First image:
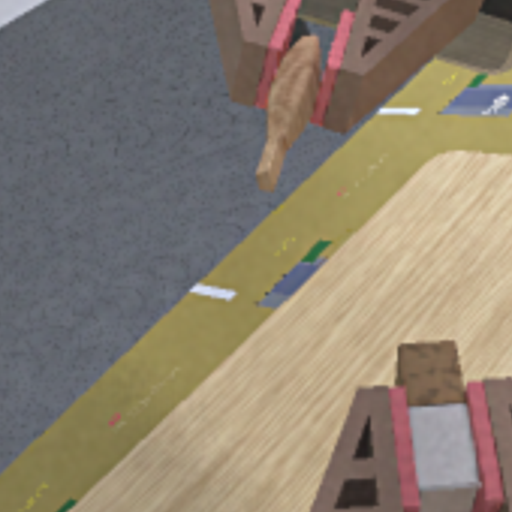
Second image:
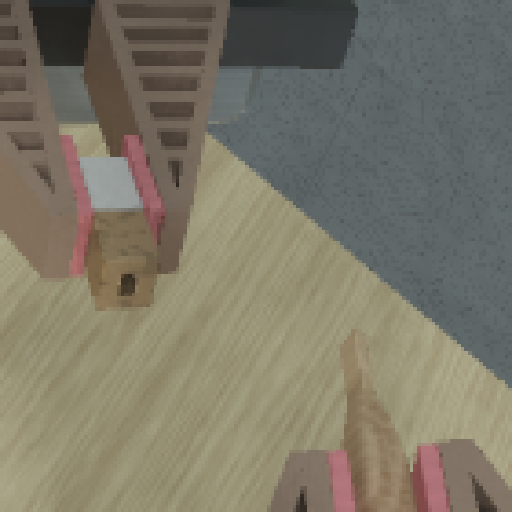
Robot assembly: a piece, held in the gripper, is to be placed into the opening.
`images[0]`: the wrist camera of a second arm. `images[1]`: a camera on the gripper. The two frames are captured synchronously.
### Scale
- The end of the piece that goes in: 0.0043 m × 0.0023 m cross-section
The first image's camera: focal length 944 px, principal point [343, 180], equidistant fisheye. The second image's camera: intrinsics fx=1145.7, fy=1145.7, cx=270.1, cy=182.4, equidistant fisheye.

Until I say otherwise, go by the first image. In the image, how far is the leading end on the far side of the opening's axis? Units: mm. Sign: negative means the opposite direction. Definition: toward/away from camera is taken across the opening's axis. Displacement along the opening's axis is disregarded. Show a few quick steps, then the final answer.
The first image: leading end at [264, 182], opening at [424, 361]
The second image: leading end at [353, 339], opening at [128, 285]
Let g be the gap along the axis, d the offset away from the first image's camera, and s the offset to the right in the first image
s ≈ -21.8 mm
In the first image it looks 30.8 mm out along the axis: 0.83 g - 0.56 d - 0.05 s = 30.8
In the second image it looks 15.6 mm out along the axis: 0.74 g + 0.62 d - 0.27 s = 15.6
Solving: g = 25.7 mm, d = -15.0 mm
Final answer: -15.0
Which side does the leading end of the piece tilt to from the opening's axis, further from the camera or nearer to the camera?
nearer
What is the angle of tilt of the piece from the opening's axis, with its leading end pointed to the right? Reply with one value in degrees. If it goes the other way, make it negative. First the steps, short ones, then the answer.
Leading end at [264, 182]
30 mm back along its center line: [300, 74]
If it were straight, that would be at [263, 64]
The difference has a component of 36.0 px to the right
At about 5.58 px/mm, that's 36.0 / 5.58 = 6.5 mm
Its back end leans asin(6.5 / 30) = 13° that way, so its leading end points to the left
Final answer: -13
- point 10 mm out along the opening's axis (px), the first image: [416, 308]
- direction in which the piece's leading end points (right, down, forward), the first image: [-0.15, 0.64, -0.75]
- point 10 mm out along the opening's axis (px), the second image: [143, 335]
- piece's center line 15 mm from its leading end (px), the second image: [368, 433]
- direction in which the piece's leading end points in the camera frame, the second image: [-0.08, -0.69, 0.72]
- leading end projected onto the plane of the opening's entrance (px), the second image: [292, 211]
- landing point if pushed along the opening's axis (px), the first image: [266, 313]
